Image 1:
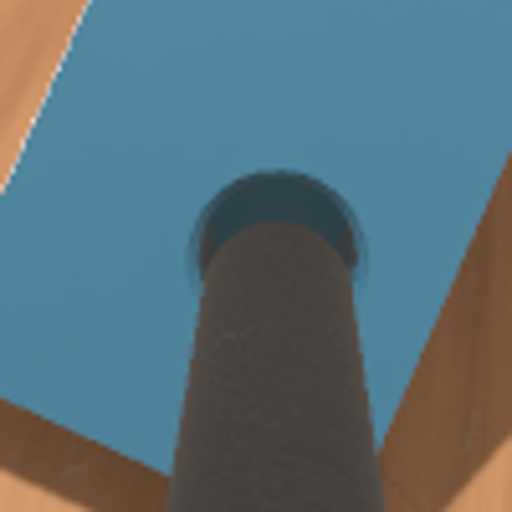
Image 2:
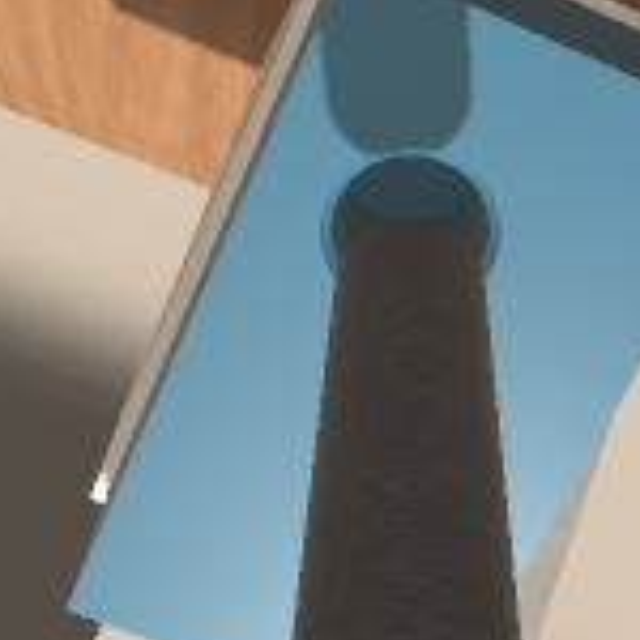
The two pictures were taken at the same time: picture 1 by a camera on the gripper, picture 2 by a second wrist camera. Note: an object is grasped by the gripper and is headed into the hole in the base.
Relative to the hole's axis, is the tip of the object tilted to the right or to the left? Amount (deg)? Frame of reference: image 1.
0°

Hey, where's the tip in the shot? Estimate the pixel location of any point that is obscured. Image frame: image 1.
[277, 297]

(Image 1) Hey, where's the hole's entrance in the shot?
[277, 262]

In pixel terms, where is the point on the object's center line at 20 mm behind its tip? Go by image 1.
[276, 374]

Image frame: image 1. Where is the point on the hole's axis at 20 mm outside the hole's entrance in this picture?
[276, 327]

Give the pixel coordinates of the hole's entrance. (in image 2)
[410, 234]

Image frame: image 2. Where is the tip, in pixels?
[409, 286]

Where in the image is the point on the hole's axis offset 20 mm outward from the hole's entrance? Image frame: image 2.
[409, 322]

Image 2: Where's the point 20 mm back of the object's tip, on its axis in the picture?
[408, 392]

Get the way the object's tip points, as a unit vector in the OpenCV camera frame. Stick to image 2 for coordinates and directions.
[0.02, -0.40, 0.92]

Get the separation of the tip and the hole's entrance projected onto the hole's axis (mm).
12.1

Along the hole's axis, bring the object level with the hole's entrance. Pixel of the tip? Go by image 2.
[410, 235]

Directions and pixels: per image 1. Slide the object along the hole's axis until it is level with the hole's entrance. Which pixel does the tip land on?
[277, 260]

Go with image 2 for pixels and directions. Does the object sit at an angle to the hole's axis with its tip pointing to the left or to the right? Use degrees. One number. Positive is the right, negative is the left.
0
